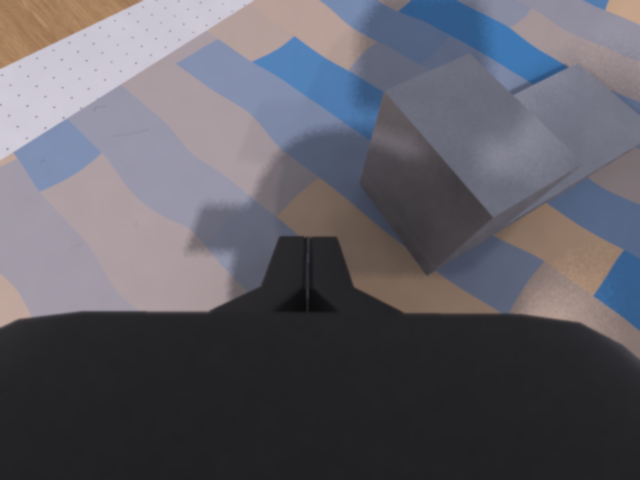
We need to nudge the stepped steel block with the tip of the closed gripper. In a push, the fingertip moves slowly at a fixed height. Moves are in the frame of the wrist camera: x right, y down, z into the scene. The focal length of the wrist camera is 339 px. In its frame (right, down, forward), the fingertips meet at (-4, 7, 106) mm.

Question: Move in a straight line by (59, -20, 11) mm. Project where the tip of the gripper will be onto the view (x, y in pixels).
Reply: (479, 202)

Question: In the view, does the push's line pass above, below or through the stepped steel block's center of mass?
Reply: Below it

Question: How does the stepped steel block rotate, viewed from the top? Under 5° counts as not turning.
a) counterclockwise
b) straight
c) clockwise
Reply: a
